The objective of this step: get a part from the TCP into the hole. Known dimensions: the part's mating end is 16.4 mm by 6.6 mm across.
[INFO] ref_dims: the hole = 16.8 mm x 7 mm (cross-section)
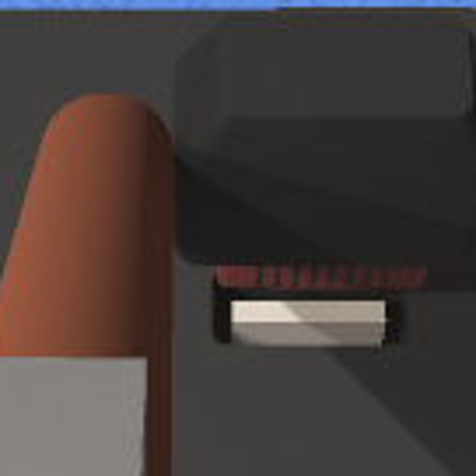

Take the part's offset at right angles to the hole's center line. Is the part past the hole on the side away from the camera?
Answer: No
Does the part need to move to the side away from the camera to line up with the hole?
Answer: Yes
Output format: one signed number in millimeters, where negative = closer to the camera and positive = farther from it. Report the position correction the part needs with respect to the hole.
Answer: 1.6
